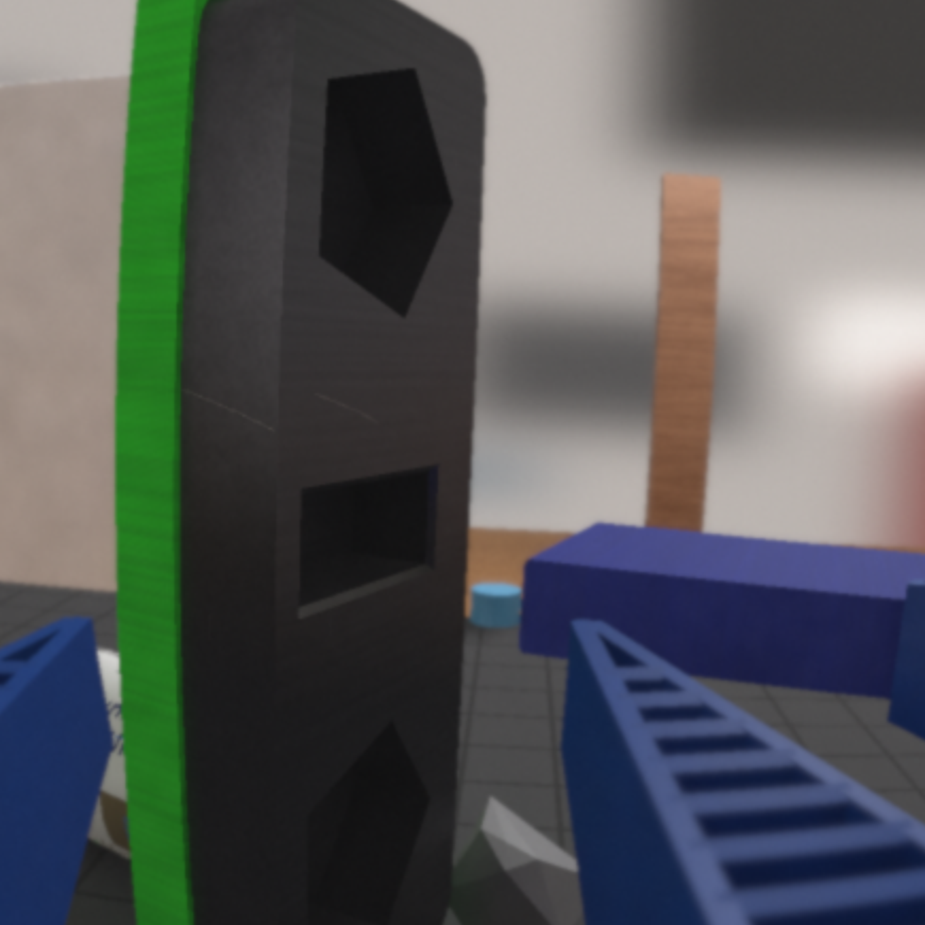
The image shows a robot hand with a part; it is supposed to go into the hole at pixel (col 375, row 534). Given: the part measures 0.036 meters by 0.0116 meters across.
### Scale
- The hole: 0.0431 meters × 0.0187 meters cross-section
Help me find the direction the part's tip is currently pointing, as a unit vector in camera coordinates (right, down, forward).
[-0.92, -0.09, 0.37]
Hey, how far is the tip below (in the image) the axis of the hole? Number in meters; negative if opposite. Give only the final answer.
+0.0028
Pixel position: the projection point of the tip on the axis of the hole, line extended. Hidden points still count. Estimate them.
(618, 568)
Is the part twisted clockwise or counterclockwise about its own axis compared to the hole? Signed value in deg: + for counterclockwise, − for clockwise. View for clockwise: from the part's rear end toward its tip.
-1
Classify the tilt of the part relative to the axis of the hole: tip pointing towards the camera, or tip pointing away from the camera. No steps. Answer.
Towards
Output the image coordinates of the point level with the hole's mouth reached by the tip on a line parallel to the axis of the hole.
(288, 537)
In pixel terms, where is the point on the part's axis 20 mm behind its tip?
(705, 596)
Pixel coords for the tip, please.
(559, 579)
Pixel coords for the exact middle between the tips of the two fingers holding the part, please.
(918, 615)
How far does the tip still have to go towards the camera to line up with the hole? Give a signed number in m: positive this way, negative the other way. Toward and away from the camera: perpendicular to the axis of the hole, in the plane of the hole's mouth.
-0.0260
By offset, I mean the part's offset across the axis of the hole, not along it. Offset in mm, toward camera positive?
26.0 mm
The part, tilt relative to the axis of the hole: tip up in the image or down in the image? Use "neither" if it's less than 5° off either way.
neither
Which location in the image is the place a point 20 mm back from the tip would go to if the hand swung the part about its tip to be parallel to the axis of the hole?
(702, 600)
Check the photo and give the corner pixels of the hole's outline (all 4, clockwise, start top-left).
(305, 496), (435, 471), (431, 564), (303, 609)
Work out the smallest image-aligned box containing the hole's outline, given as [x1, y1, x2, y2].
[303, 471, 435, 609]
